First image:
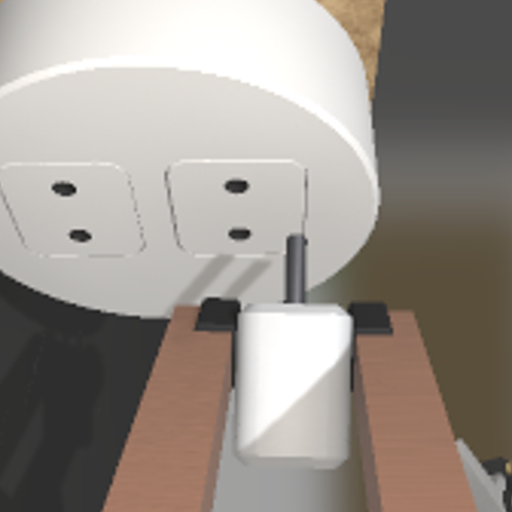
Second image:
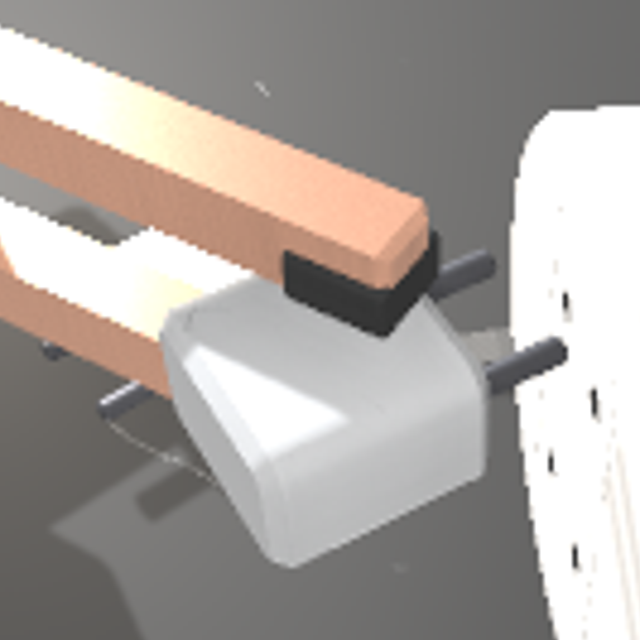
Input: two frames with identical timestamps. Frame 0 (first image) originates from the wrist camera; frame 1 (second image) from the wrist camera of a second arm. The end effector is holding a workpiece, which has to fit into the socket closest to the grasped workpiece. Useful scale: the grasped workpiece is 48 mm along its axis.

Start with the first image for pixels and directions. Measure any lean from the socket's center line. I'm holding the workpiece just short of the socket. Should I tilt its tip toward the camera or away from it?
Away from the camera.

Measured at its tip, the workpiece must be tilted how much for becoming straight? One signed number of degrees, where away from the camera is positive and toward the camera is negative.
+21°

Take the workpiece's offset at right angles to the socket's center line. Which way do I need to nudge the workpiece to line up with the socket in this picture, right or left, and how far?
Left, 13 mm

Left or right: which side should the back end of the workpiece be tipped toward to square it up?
Right

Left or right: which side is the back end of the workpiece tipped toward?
Left
